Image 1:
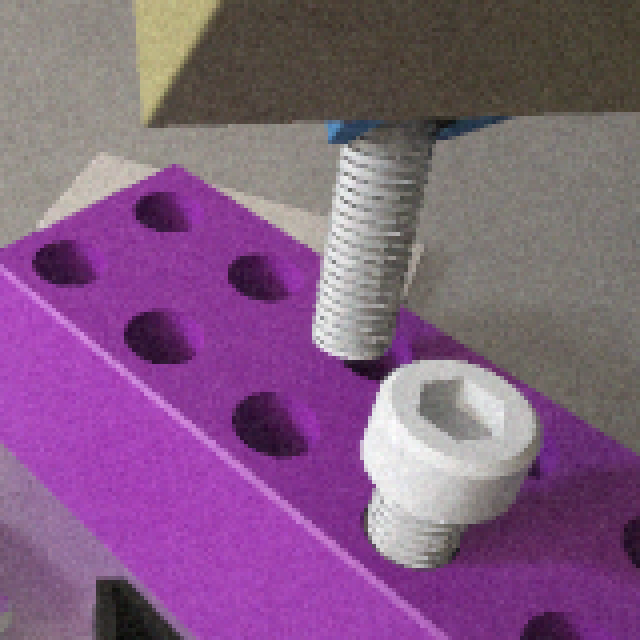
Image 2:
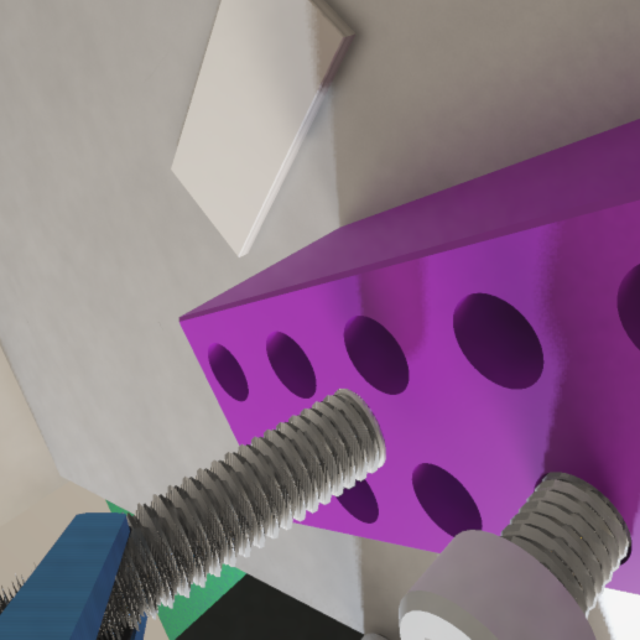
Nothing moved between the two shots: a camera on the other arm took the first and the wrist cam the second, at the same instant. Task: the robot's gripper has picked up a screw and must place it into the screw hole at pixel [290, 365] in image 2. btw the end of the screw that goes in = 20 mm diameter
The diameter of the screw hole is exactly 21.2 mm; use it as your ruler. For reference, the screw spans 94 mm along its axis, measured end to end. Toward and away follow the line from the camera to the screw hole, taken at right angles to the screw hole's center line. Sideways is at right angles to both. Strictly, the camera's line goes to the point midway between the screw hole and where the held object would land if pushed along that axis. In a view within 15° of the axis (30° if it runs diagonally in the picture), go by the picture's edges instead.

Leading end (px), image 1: (351, 339)
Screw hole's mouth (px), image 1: (264, 276)
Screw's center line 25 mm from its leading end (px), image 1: (367, 252)
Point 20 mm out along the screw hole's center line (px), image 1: (275, 220)
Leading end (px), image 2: (361, 426)
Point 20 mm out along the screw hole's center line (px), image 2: (233, 405)
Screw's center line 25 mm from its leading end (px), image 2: (267, 484)
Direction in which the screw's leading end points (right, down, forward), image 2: [0.78, -0.28, 0.56]
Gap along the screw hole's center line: 10.7 mm
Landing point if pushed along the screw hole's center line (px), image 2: (391, 400)
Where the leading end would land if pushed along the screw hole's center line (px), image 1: (342, 369)

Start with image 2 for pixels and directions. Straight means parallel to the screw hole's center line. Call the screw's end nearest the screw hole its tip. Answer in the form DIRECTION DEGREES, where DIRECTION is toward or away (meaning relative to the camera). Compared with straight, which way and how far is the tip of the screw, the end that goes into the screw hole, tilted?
toward 6

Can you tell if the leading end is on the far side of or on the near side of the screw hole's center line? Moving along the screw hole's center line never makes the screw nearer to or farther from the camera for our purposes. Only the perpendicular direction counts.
Near side

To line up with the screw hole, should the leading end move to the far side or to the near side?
Far side

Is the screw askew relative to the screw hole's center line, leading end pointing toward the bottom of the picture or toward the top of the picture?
Down

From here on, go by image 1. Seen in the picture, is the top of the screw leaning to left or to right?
left

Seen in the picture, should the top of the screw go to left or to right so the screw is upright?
right
